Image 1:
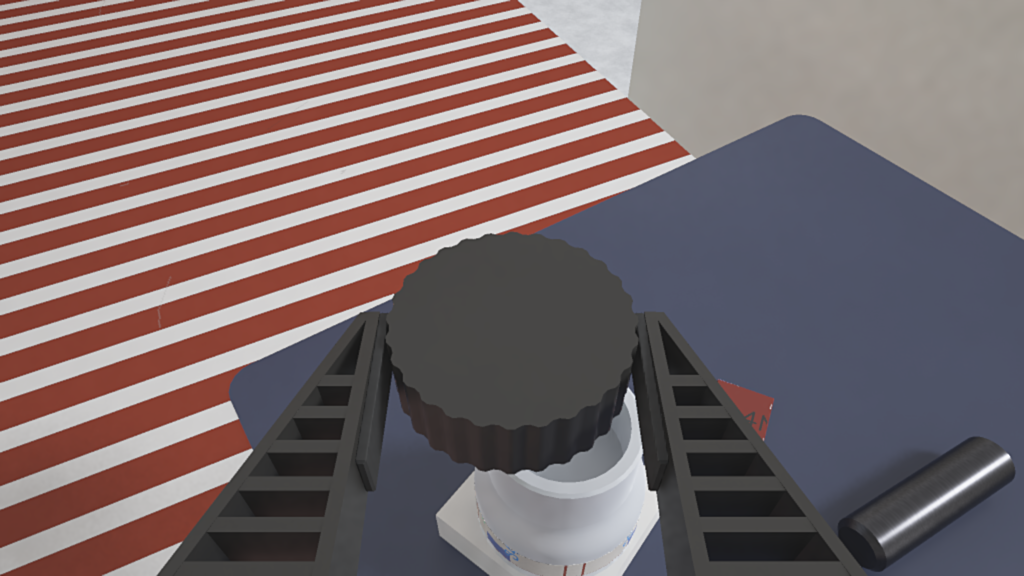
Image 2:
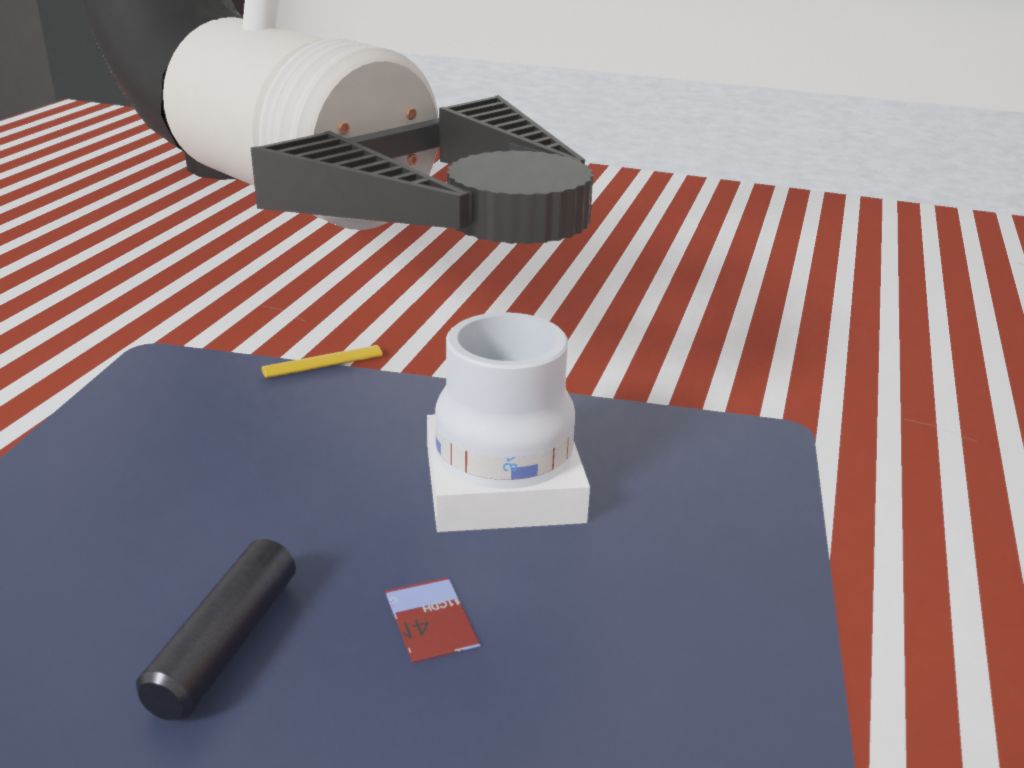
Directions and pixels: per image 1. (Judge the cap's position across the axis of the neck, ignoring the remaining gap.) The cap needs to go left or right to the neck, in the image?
Right

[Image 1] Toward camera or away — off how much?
11 mm toward the camera.
